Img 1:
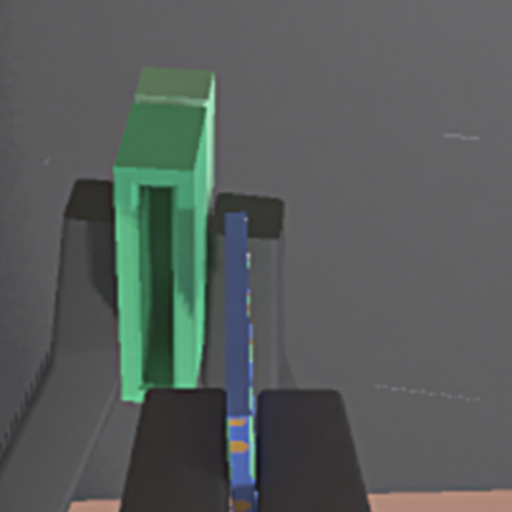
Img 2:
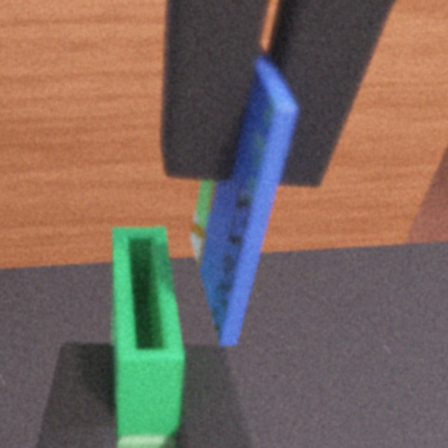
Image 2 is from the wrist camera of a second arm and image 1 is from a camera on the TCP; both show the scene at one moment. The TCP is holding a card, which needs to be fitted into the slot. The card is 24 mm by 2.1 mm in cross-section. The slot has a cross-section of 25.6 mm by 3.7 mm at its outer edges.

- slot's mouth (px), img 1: (155, 293)
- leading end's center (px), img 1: (239, 308)
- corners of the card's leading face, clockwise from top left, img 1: (225, 211), (246, 211), (252, 395), (234, 396)
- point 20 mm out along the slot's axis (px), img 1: (130, 413)
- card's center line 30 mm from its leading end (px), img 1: (243, 505)
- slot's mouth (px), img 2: (144, 286)
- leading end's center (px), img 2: (211, 288)
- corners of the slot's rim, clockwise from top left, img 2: (127, 235), (152, 234), (164, 347), (135, 348)
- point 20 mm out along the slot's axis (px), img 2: (150, 154)
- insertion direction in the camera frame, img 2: [-0.01, 0.73, 0.69]
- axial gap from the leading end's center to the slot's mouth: 0.4 mm
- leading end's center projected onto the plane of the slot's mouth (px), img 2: (211, 290)
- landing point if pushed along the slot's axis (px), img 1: (240, 306)

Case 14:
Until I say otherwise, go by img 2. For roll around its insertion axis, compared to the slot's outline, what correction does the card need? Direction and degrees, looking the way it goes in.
Clockwise 4°

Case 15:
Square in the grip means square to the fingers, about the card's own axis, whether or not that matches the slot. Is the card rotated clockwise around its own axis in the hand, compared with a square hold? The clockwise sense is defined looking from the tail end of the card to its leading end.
no

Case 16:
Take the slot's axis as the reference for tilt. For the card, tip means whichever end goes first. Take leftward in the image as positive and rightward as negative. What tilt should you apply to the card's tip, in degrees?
-5°

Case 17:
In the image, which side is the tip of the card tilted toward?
Left

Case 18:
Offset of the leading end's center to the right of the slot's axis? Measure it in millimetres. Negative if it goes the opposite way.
9.1

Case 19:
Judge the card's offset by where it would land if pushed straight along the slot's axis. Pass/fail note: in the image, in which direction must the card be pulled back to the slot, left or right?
Left
